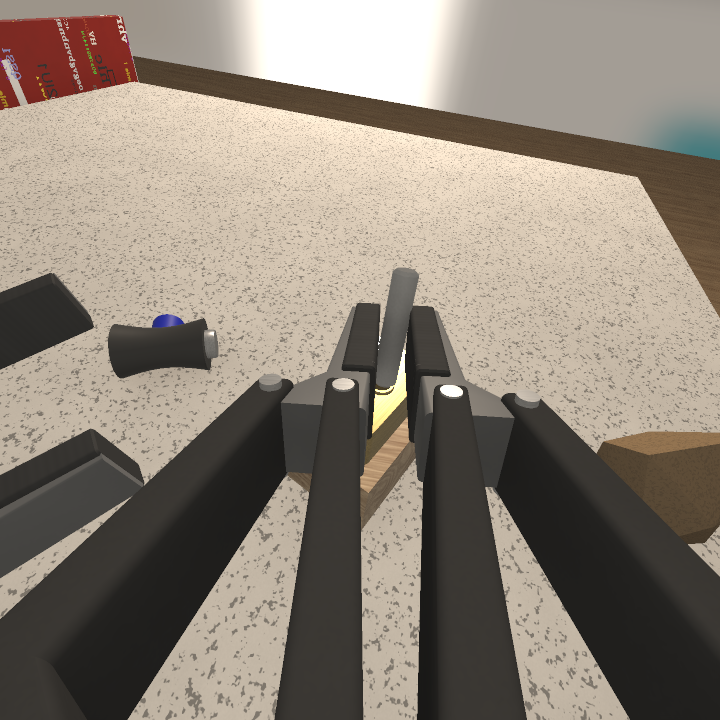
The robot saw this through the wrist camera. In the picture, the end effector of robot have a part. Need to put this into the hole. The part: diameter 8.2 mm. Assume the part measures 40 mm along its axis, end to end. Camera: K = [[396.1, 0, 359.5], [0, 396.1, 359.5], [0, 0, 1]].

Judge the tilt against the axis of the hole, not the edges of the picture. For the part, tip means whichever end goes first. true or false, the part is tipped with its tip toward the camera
true
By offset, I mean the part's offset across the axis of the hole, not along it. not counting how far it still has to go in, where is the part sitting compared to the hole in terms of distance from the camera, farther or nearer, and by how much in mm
nearer, 27.3 mm
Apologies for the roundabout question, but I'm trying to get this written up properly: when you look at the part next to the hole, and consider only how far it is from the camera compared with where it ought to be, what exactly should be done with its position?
Move it farther from the camera
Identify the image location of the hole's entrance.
[381, 382]
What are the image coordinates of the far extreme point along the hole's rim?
[382, 375]
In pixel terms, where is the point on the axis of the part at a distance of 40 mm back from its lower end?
[406, 270]
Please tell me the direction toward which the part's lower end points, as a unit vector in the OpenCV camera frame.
[-0.15, 0.89, 0.44]
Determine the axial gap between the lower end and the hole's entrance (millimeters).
29.1 mm
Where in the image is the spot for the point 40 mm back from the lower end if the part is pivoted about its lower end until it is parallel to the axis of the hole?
[402, 286]
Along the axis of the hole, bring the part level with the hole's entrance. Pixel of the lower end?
[374, 432]
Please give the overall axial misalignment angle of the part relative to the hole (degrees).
18°
